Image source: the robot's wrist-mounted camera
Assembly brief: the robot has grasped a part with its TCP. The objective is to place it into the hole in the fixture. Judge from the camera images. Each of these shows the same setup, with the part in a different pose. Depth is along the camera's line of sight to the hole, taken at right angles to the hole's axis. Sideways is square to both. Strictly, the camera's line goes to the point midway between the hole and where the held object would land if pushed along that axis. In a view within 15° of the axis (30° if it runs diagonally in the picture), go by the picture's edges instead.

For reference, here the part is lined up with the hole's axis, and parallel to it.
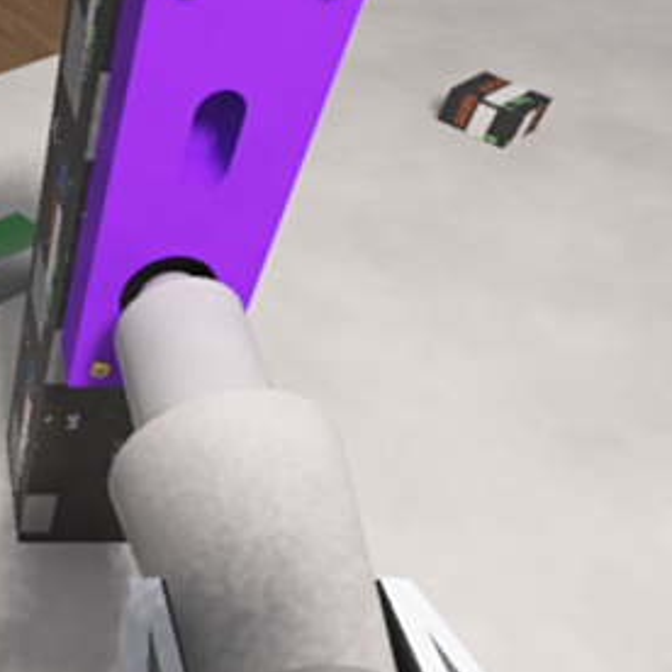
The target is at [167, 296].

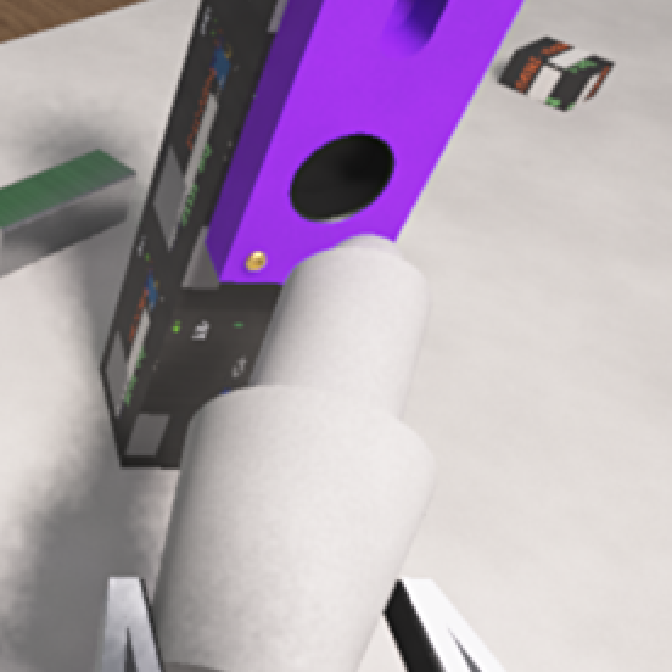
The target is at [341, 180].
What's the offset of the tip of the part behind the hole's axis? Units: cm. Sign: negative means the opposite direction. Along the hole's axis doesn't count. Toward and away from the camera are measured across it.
0.12
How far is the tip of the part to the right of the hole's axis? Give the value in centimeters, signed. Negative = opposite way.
-0.27
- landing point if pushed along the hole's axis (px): [329, 192]

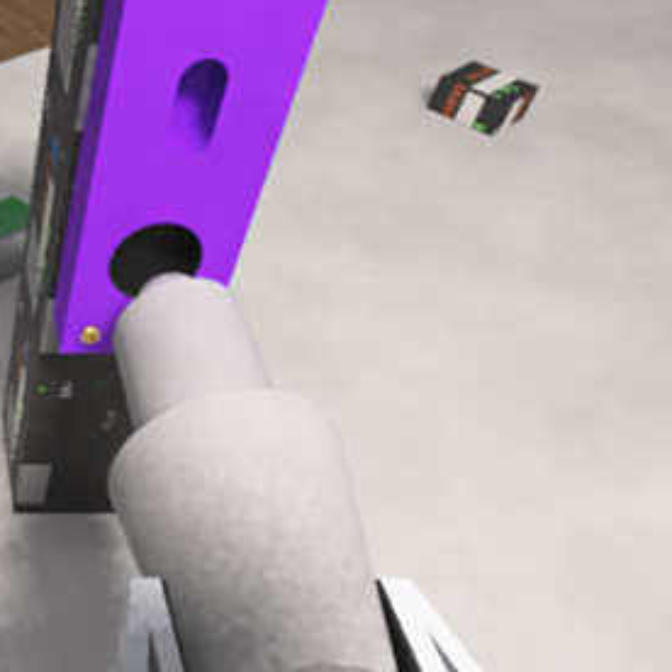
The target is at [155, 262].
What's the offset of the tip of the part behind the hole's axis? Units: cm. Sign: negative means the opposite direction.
0.03
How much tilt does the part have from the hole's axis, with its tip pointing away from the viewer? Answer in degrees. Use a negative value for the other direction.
0
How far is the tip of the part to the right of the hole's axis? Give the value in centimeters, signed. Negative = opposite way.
0.01
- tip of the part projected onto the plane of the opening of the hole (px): [156, 263]

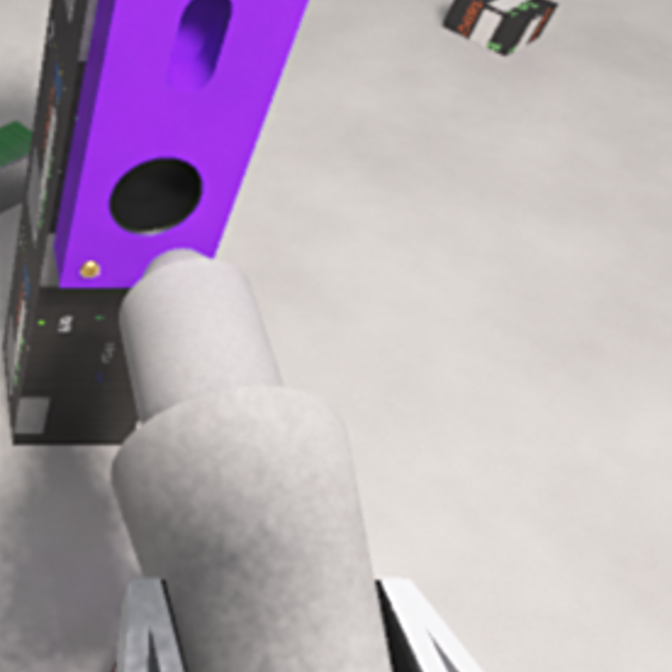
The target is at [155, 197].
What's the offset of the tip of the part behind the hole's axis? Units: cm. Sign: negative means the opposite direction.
0.04
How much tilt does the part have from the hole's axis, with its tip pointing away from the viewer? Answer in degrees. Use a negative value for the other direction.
0
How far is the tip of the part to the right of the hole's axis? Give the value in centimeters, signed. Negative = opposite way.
-0.01
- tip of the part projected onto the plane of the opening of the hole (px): [155, 199]

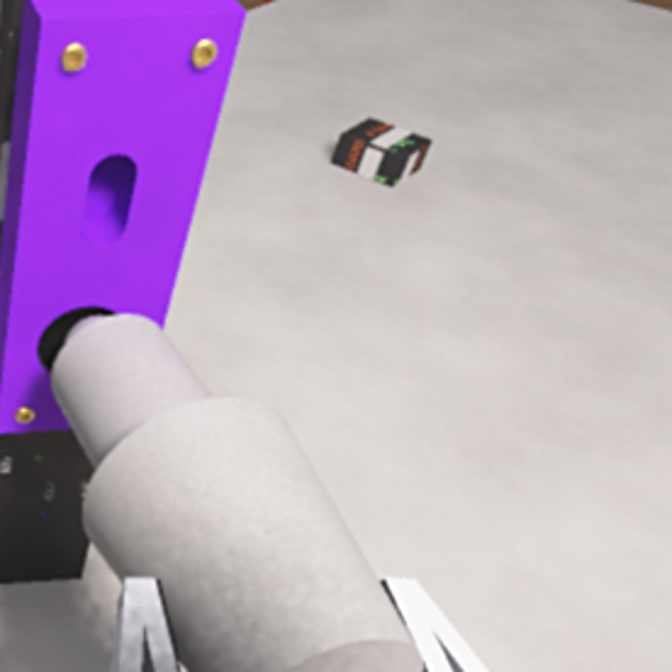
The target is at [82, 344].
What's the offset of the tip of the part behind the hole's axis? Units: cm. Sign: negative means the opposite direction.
-0.28
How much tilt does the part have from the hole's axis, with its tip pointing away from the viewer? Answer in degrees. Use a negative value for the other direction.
1
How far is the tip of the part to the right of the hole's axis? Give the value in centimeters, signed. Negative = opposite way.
0.20
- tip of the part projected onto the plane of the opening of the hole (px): [87, 330]

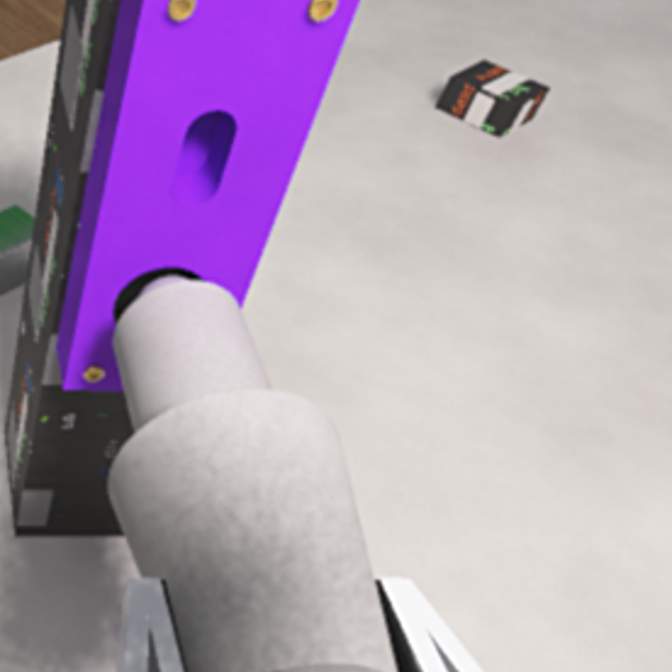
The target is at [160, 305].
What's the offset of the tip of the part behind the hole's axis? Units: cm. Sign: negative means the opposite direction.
-0.29
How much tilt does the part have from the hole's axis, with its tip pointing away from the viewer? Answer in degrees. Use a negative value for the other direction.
2
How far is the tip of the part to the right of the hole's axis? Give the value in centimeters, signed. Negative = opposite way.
0.13
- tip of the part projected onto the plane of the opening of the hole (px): [164, 292]

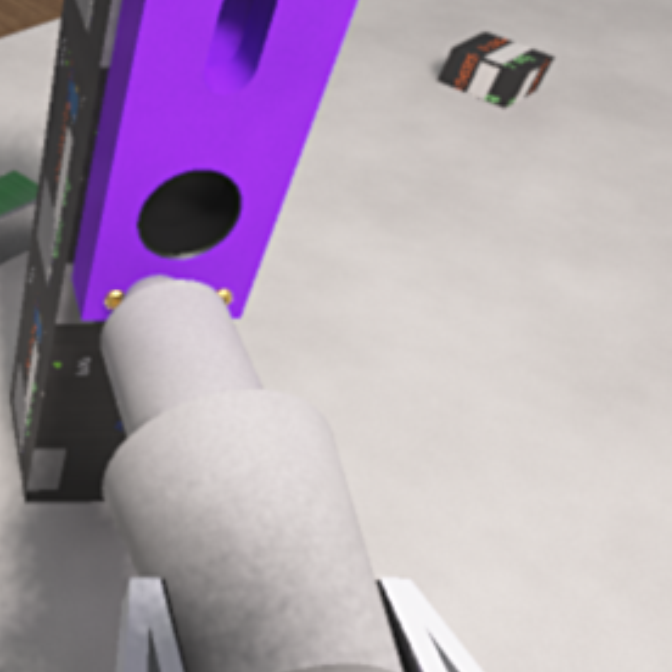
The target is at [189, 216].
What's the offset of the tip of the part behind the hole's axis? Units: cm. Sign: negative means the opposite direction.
1.28
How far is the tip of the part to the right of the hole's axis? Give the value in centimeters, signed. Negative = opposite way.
-1.09
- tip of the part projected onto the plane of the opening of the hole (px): [149, 291]

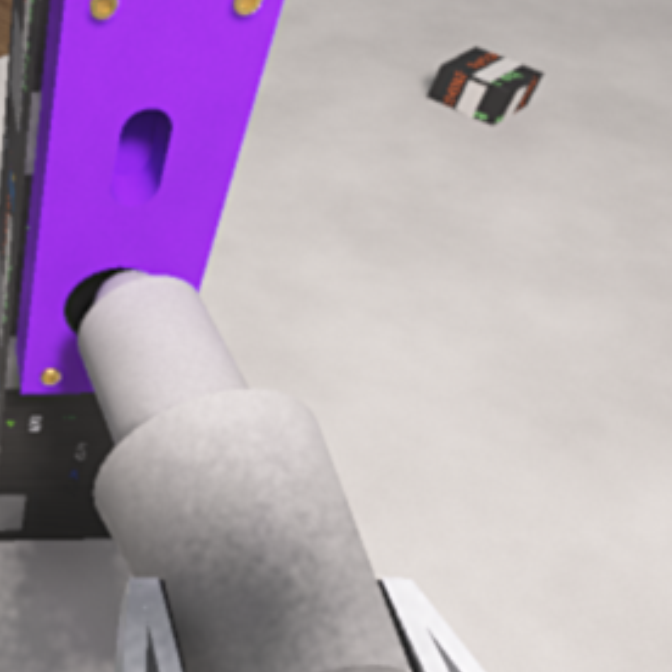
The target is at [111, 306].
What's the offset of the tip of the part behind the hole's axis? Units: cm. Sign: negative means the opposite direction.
-0.29
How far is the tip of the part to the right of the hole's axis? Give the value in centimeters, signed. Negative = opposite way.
0.29
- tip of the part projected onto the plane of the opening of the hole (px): [124, 290]
